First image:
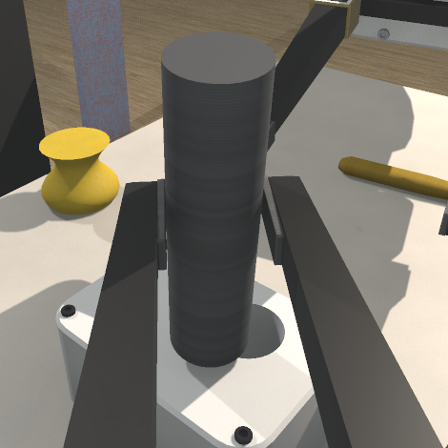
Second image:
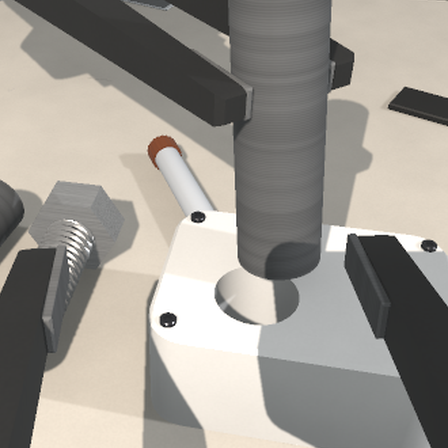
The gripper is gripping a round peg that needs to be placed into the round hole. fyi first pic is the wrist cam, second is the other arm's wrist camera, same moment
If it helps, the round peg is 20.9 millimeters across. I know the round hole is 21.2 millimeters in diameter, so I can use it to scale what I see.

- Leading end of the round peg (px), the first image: (209, 333)
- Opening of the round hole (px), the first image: (246, 329)
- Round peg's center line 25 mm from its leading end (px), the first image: (211, 267)
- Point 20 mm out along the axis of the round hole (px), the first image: (248, 273)
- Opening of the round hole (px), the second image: (256, 294)
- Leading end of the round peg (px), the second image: (278, 255)
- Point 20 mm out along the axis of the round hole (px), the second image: (263, 231)
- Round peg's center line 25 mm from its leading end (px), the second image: (279, 168)
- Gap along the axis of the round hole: 4 mm
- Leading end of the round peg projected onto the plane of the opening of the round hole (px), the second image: (277, 267)
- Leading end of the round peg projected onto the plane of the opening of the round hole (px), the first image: (209, 345)

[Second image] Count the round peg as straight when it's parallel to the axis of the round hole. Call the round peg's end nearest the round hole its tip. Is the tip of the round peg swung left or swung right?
It's swung right.

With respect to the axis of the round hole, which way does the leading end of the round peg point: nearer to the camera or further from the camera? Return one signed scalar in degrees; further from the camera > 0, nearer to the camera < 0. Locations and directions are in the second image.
-4

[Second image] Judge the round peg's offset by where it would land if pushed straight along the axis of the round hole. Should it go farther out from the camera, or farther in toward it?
Farther in toward the camera, 11 mm.

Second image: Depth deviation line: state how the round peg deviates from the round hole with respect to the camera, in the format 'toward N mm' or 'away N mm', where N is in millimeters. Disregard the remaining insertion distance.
away 11 mm

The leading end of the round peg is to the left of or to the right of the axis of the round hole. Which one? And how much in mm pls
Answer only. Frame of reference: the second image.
Right, 4 mm

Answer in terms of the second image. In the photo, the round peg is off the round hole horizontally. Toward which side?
The right side

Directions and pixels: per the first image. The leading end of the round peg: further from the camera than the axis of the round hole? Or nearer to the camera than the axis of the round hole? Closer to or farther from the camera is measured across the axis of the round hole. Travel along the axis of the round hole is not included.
Nearer

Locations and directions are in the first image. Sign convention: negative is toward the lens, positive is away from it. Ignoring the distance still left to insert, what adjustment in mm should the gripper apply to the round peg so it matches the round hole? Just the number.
6
